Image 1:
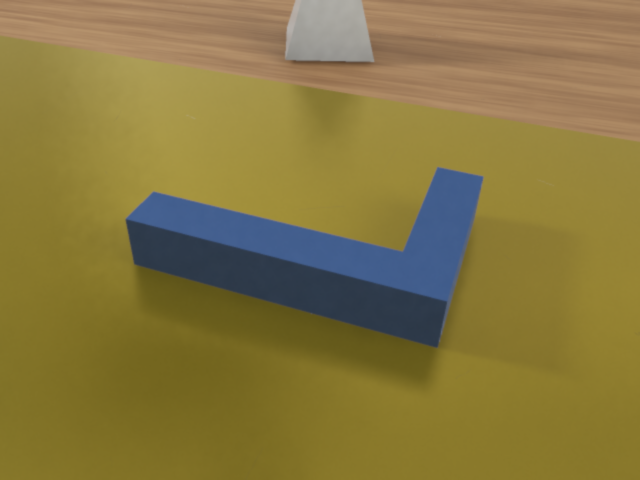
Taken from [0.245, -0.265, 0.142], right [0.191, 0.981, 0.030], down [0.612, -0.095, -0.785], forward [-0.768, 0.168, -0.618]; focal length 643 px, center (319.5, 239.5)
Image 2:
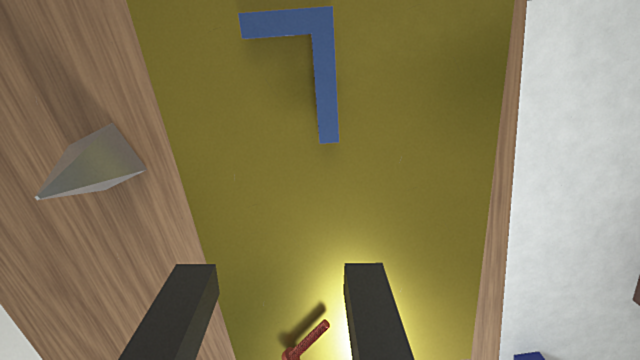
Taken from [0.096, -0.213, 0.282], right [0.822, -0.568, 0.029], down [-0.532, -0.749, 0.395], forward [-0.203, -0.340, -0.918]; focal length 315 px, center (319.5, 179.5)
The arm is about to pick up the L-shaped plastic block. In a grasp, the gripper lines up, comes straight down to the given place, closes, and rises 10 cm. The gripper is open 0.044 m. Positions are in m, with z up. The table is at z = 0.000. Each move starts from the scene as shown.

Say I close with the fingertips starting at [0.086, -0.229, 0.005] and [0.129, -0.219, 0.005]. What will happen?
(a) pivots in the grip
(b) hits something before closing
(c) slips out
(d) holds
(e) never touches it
b

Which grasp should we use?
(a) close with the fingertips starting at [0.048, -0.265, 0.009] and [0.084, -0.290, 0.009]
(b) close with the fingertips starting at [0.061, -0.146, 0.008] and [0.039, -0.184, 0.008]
(a)

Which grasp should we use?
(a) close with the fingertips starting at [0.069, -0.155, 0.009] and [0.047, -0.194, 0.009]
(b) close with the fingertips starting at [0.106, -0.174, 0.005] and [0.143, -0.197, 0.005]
(a)

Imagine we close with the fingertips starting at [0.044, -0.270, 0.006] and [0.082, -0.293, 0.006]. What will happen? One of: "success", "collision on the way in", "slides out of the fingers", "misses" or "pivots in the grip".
success

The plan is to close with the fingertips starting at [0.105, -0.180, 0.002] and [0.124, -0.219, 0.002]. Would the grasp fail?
Yes.

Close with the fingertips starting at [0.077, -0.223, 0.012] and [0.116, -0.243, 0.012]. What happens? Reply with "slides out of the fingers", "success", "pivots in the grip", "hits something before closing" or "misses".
success

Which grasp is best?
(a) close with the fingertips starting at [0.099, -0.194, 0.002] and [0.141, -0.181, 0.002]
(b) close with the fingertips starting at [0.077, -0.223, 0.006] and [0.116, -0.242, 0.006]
(b)
